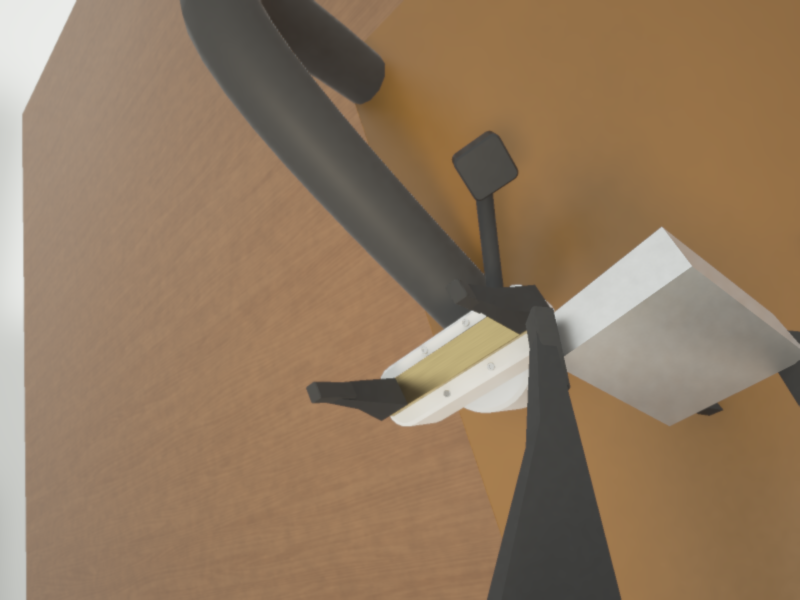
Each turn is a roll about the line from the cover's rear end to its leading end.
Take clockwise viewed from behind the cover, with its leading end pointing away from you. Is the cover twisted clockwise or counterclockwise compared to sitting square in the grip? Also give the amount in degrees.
clockwise, 30°
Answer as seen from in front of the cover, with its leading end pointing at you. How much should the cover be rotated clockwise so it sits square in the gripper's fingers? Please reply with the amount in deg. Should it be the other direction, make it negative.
30
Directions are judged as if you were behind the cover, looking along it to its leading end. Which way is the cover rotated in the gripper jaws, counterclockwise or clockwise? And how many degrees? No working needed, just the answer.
clockwise, 30°
